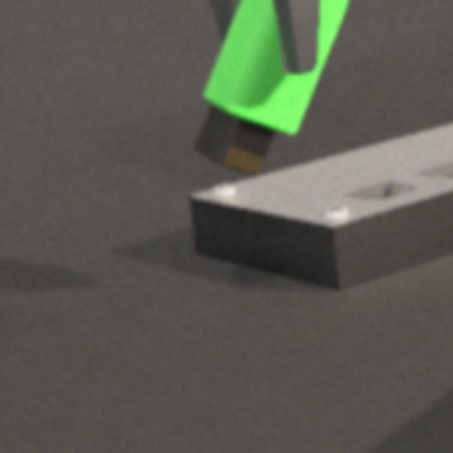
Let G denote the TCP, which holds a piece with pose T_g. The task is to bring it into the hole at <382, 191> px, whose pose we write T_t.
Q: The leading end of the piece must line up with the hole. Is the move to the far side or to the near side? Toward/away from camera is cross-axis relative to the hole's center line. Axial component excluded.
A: Far side

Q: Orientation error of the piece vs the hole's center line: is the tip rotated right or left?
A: Left

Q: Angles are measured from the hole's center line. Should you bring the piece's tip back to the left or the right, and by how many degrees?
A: The right, 28°

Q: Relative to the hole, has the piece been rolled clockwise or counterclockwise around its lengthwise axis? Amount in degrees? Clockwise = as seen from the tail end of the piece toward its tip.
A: Clockwise, 10 degrees

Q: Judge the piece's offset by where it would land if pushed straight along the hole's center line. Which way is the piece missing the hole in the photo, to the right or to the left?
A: It's missing it to the left.

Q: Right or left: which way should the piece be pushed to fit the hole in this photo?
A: It should be pushed to the right.
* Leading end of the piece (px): [229, 164]
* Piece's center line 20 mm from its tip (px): [267, 70]
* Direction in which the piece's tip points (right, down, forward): [-0.37, 0.93, 0.00]
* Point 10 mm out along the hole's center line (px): [377, 143]
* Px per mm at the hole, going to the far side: 1.2
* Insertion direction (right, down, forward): [0.11, 0.99, 0.06]

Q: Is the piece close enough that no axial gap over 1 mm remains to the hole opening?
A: No
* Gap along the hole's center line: 12.6 mm
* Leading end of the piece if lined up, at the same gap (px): [376, 131]
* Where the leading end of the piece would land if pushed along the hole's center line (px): [235, 227]
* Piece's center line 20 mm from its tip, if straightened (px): [218, 64]
